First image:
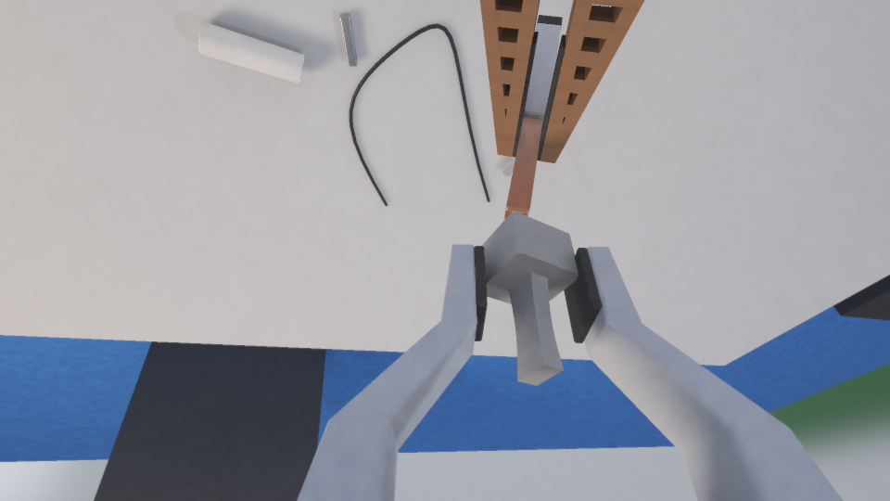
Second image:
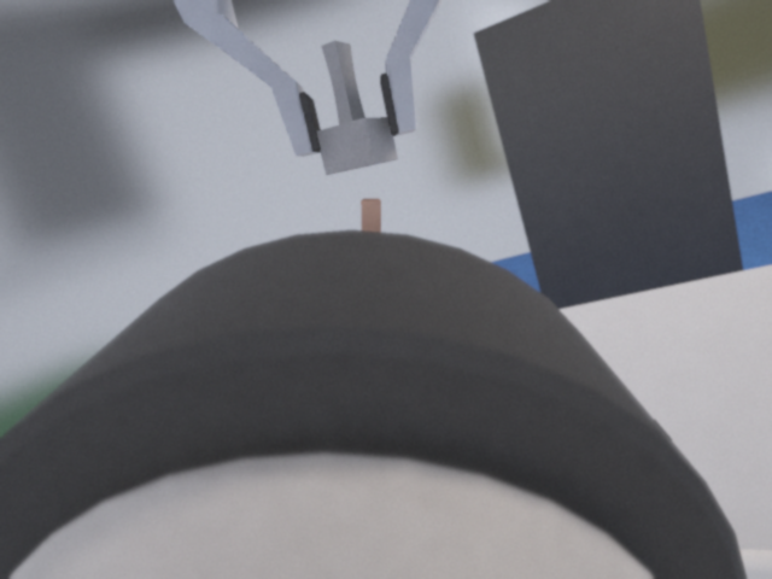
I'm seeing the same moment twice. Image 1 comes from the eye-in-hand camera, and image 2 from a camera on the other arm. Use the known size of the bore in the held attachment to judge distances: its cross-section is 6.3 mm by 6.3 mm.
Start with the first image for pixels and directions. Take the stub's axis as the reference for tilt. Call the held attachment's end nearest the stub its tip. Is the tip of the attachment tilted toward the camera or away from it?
away

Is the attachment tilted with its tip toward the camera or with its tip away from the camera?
It's tilted 2° with its tip away from the camera.

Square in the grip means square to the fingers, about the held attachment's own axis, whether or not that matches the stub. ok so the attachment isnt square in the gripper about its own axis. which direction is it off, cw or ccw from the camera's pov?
cw

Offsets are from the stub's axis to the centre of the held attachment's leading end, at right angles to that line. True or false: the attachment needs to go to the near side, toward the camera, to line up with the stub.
False

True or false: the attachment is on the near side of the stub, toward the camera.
True

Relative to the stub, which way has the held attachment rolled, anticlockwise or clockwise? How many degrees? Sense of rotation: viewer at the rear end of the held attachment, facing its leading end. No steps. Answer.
27 degrees clockwise

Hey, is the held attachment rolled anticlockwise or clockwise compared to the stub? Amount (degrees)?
27 degrees clockwise

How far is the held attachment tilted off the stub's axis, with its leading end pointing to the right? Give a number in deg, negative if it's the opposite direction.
-12

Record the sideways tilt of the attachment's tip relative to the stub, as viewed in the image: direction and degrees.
Left, 12°
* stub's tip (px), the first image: [516, 217]
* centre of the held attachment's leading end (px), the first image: [522, 243]
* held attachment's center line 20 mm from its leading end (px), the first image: [532, 316]
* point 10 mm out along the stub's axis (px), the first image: [510, 248]
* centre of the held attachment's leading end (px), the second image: [362, 167]
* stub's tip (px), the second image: [371, 198]
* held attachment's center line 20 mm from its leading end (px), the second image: [346, 94]
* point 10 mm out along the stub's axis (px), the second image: [371, 163]
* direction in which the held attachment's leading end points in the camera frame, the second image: [0.21, 0.95, 0.25]
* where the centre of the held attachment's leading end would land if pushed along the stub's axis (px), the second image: [363, 198]
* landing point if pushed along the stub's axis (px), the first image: [526, 216]

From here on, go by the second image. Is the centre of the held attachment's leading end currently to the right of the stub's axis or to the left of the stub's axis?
left

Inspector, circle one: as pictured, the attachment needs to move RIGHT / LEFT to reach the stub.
Right
